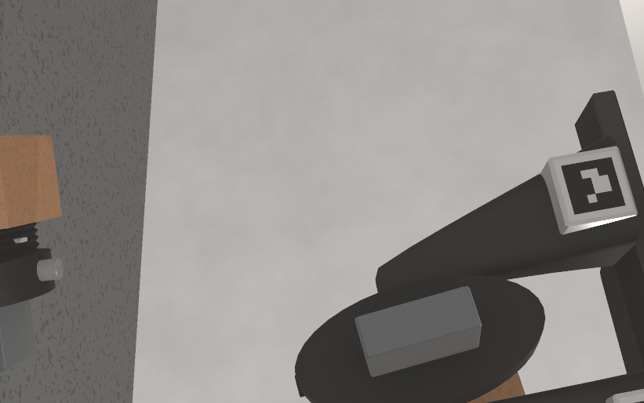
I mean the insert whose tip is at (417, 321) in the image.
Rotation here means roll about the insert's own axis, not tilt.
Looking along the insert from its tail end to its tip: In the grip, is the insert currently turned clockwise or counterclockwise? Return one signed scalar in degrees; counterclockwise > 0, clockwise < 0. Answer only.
-4
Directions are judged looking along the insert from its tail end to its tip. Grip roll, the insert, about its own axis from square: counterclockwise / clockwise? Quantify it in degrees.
4 degrees clockwise
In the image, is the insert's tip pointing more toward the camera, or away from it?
toward
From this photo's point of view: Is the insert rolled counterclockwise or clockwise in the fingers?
counterclockwise
